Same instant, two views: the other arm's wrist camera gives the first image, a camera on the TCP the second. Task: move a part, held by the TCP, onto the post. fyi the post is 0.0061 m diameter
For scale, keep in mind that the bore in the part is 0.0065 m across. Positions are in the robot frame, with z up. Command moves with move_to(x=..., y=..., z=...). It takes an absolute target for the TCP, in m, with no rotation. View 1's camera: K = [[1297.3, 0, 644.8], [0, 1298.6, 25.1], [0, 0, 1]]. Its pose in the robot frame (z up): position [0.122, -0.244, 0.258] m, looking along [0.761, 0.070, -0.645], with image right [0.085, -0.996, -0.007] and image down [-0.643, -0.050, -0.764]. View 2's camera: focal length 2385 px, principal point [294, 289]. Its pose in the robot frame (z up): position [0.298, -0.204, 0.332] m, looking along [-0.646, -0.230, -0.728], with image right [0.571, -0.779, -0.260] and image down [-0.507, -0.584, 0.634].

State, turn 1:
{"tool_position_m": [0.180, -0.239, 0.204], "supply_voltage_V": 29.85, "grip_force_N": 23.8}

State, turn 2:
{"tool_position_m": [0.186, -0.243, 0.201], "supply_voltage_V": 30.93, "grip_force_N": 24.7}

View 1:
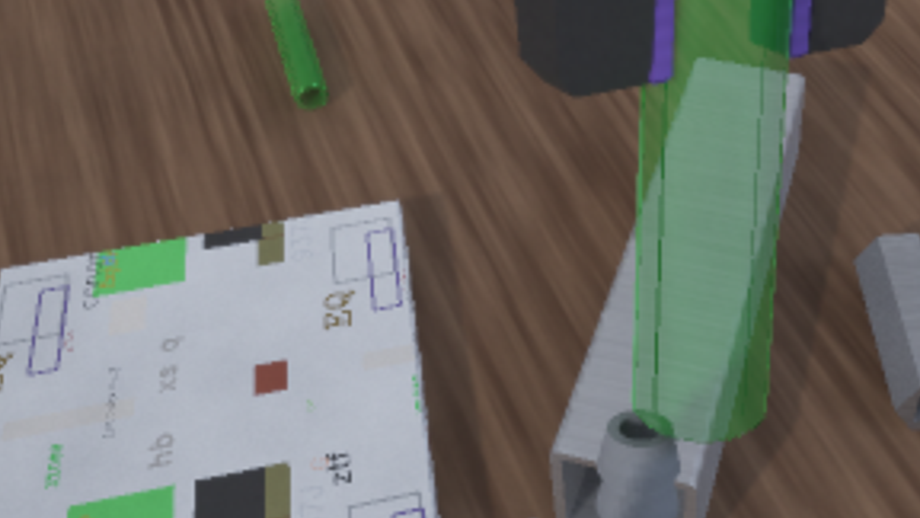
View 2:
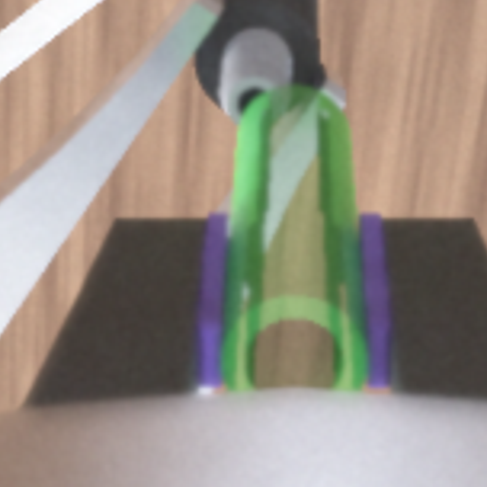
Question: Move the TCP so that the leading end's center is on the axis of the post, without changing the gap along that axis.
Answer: move_to(x=0.186, y=-0.239, z=0.201)
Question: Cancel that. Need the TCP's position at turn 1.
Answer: [0.180, -0.239, 0.204]
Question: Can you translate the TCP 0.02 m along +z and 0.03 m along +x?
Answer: move_to(x=0.216, y=-0.243, z=0.221)
